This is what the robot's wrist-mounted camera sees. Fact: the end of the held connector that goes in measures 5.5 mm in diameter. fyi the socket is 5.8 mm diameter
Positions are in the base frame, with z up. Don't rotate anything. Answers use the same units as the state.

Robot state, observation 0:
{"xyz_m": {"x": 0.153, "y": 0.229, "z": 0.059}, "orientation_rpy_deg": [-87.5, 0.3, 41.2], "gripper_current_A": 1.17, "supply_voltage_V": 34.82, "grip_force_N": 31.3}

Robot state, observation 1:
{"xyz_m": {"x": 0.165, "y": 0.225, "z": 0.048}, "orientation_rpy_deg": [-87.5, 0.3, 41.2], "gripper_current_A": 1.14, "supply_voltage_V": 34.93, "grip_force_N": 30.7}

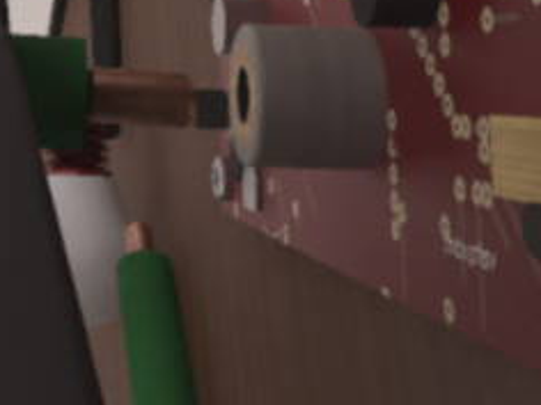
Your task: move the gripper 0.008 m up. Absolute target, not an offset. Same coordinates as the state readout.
{"x": 0.165, "y": 0.225, "z": 0.056}
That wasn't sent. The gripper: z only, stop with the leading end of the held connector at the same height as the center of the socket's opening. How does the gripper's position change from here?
{"x": 0.000, "y": 0.000, "z": -0.005}
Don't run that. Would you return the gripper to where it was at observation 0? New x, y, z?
{"x": 0.153, "y": 0.229, "z": 0.059}
